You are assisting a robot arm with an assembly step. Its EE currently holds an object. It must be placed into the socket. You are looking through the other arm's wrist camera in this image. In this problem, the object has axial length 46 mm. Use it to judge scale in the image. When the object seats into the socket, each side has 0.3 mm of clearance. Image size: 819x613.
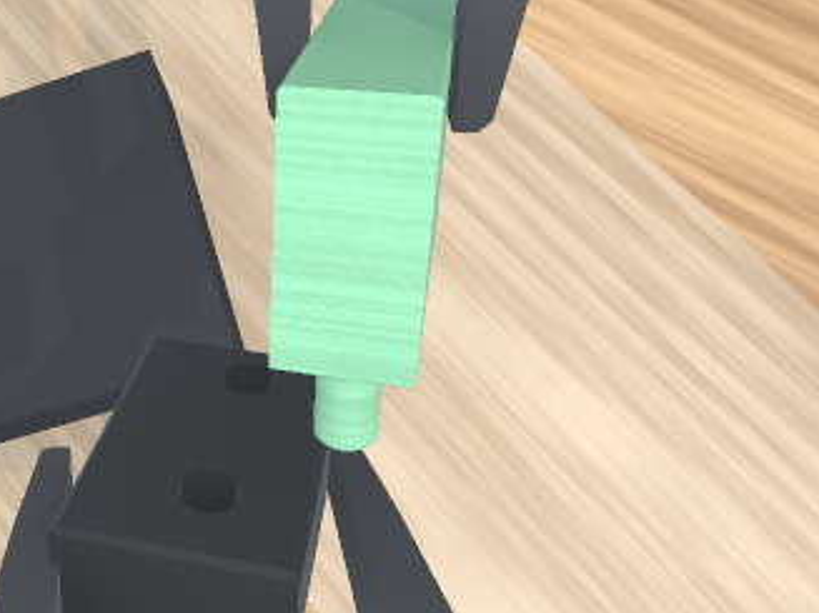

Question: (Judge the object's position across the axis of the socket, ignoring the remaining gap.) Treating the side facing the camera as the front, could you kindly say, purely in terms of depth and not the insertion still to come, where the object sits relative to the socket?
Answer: In front of it

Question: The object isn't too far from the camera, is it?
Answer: No, it isn't.

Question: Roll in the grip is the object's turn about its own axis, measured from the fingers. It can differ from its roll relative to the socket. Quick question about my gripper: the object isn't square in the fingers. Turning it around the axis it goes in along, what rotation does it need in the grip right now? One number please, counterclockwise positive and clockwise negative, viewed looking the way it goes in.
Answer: 7°

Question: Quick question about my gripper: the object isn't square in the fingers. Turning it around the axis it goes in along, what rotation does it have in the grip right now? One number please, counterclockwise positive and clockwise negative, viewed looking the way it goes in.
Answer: -7°

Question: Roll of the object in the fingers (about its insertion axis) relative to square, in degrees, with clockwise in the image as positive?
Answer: 7°

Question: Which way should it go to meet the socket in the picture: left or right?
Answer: Left

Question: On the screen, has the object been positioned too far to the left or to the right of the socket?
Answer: It has been positioned too far to the right.
